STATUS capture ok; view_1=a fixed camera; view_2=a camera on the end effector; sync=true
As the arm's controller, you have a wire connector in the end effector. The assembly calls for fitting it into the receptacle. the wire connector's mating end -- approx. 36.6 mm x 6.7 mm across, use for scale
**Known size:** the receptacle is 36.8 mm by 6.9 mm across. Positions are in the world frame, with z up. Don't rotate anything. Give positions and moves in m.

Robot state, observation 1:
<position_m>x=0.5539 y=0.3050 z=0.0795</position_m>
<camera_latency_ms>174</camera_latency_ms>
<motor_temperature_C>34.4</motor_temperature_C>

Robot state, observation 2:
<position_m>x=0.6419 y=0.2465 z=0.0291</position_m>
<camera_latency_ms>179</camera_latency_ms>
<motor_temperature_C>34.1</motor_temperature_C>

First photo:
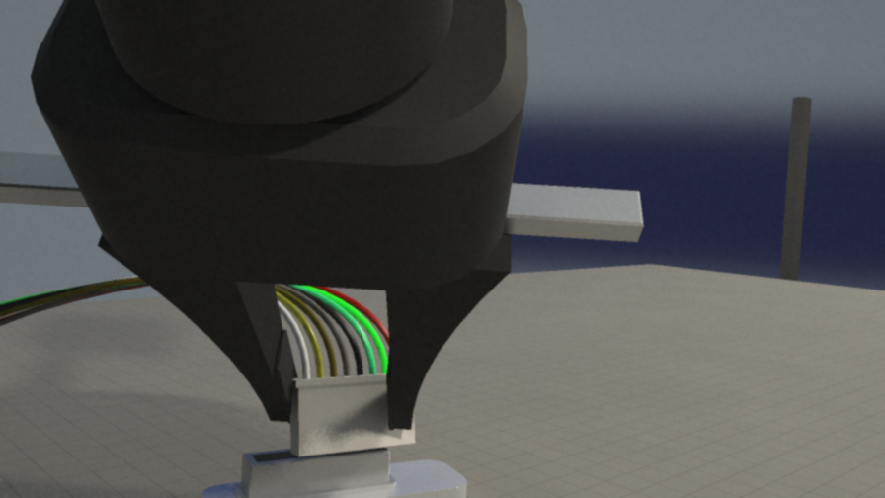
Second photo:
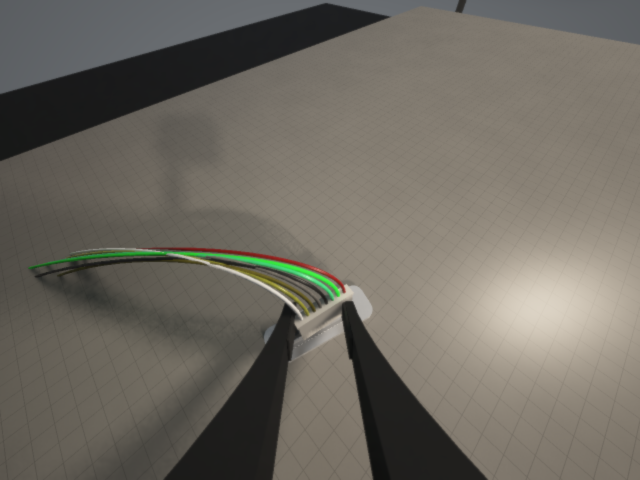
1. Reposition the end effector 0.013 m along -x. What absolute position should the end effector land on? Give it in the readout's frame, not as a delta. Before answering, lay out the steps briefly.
Now at x=0.6419 y=0.2465 z=0.0291
Move by x=-0.0130 y=0.0000 z=0.0000
x: 0.6419 - 0.0130 = 0.6289
y: 0.2465 + 0.0000 = 0.2465
z: 0.0291 + 0.0000 = 0.0291
=> x=0.6289 y=0.2465 z=0.0291
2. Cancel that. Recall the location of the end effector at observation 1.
x=0.5539 y=0.3050 z=0.0795
